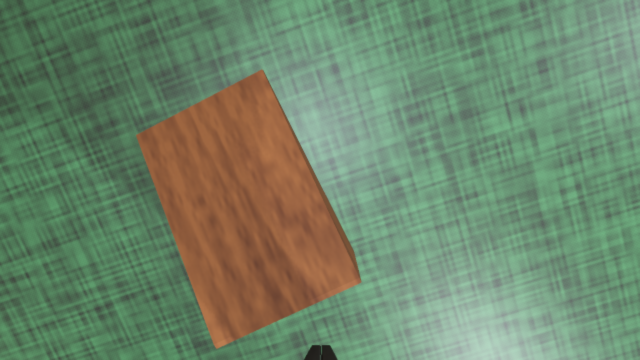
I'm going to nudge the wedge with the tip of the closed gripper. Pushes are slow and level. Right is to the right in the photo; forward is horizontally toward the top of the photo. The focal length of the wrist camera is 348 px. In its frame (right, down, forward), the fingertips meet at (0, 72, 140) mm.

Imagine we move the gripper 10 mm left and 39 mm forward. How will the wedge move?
It slides, and turns counterclockwise by about 10° (seen from above).

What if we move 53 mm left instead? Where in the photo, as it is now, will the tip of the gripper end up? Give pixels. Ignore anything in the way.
(191, 356)
